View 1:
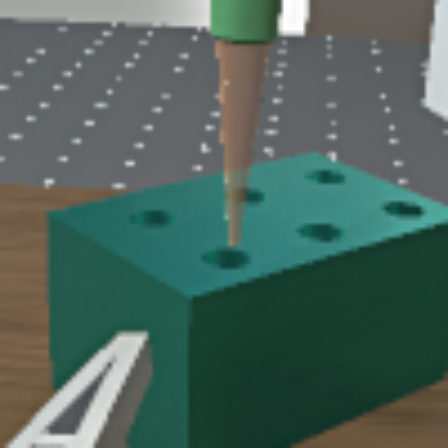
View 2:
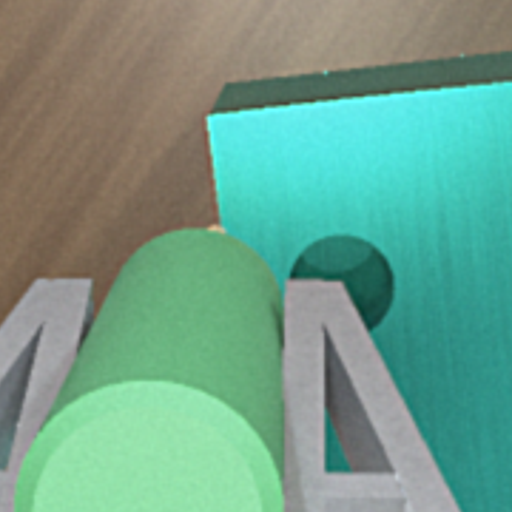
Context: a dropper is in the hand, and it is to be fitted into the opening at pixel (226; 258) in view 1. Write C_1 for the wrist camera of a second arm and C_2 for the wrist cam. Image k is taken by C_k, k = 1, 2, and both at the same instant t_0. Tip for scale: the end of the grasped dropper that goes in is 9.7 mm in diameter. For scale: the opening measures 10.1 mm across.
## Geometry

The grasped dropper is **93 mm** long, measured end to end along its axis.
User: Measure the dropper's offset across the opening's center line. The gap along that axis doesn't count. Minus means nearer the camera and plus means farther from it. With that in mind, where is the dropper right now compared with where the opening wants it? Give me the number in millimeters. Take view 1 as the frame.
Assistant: -13.1 mm

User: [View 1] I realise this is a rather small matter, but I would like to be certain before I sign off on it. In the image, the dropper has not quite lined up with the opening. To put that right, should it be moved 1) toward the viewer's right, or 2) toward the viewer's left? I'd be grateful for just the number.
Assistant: 2

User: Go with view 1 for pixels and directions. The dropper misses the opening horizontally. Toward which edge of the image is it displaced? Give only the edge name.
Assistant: right

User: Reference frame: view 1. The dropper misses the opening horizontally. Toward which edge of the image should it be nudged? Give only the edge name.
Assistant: left
